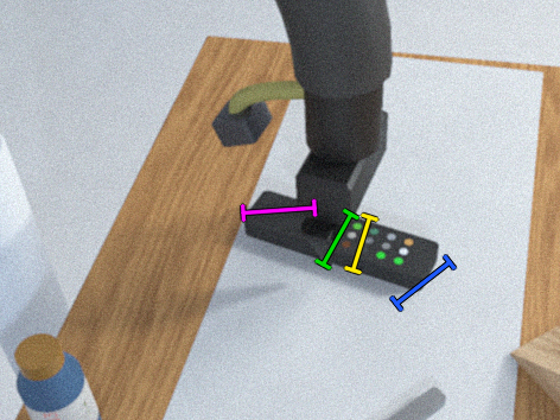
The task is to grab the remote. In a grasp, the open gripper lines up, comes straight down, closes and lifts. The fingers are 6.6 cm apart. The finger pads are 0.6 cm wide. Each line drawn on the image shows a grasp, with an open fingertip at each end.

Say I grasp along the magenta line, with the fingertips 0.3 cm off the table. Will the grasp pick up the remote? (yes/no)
no
